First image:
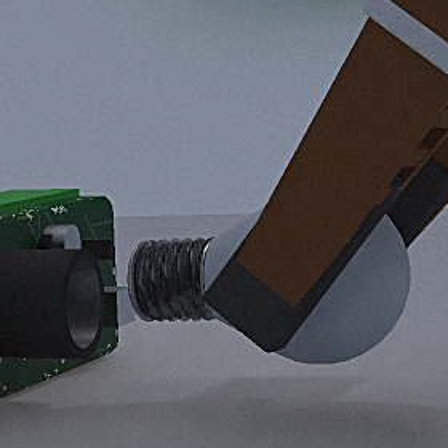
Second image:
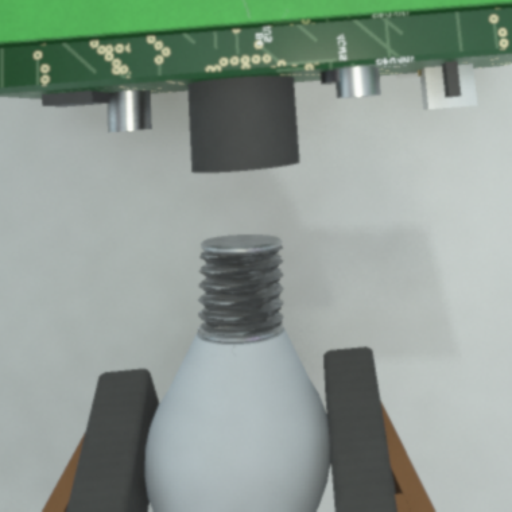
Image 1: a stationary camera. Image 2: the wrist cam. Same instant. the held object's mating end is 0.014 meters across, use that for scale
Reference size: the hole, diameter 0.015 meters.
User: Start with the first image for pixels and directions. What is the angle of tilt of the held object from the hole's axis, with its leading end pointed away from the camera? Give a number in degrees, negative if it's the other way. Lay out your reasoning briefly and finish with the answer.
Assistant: Leading end at (143, 281)
30 mm back along its center line: (313, 275)
If it were straight, that would be at (317, 281)
The difference has a component of 3.5 px towards the camera
At about 1.75 px/mm, that's 3.5 / 1.75 = 2.0 mm
Its rear end leans asin(2.0 / 30) = 4° that way, so its leading end points away from the camera
Final answer: 4
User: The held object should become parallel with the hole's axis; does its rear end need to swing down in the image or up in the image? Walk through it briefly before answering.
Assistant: Leading end at (143, 281)
30 mm back along its center line: (313, 275)
If it were straight, that would be at (317, 281)
The difference has a component of 6.0 px up in the image
At about 6.21 px/mm, that's 6.0 / 6.21 = 1.0 mm
Its rear end leans asin(1.0 / 30) = 2° that way, so its leading end points down in the image
Final answer: down
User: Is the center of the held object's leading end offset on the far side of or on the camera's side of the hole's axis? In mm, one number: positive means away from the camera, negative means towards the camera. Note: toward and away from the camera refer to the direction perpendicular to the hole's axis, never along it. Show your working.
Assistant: The first image: leading end at (143, 281), hole at (83, 304)
The second image: leading end at (241, 240), hole at (246, 166)
Let g be the gap along the axis, d the offset away from the first image's camera, and s the offset downward in the first image
s ≈ -3.9 mm
In the first image it looks 10.0 mm out along the axis: 0.92 g + 0.39 d = 10.0
In the second image it looks -1.4 mm across the axis (right is positive): 1.0 d + 0.01 s = -1.4
Solving: g = 11.4 mm, d = -1.4 mm
Final answer: -1.4
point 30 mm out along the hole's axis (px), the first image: (251, 305)
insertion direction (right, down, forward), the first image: [-0.91, 0.01, 0.41]
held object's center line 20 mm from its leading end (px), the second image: (240, 371)
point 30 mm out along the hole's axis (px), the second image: (256, 348)
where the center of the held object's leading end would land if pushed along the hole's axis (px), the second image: (237, 169)
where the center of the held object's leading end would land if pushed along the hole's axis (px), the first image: (80, 280)
